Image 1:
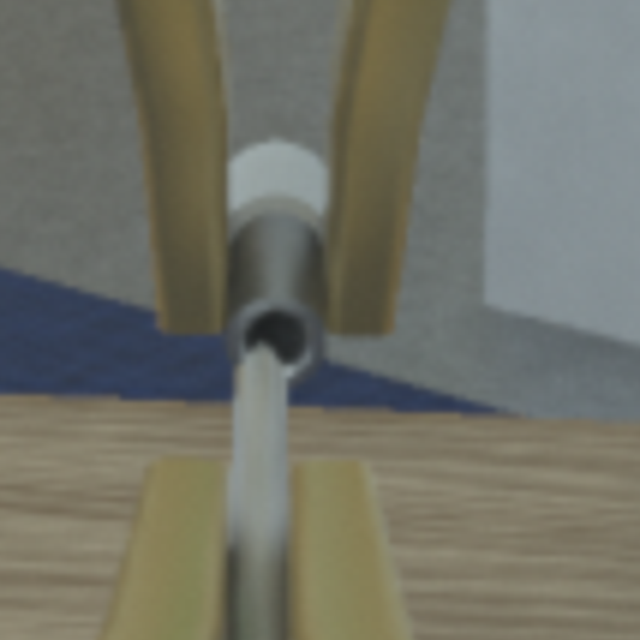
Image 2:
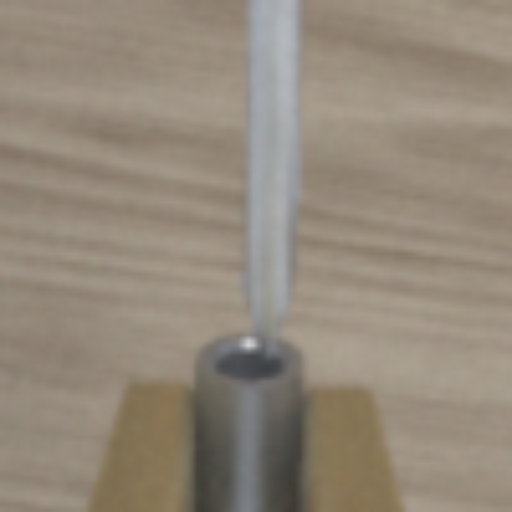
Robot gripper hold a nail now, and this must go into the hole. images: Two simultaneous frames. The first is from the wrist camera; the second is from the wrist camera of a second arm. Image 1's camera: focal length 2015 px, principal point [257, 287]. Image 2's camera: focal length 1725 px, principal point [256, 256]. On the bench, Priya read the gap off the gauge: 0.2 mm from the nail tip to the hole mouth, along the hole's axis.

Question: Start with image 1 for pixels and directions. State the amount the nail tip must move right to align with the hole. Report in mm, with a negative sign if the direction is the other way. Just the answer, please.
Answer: 1.6
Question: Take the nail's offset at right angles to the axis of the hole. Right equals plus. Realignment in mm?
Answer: 1.6 mm
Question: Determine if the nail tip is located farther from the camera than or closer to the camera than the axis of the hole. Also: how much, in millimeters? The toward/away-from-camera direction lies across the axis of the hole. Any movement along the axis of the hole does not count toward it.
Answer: 0.0 mm
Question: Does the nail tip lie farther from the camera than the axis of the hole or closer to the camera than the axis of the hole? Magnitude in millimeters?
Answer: 0.0 mm
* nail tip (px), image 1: [261, 344]
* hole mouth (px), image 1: [276, 343]
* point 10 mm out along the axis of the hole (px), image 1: [276, 386]
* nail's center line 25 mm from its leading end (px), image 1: [259, 459]
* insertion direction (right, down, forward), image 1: [0.01, -0.42, 0.91]
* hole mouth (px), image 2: [250, 359]
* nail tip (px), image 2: [266, 358]
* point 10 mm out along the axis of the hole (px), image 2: [252, 270]
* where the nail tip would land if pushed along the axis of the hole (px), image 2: [266, 360]
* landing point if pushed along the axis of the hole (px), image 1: [261, 343]
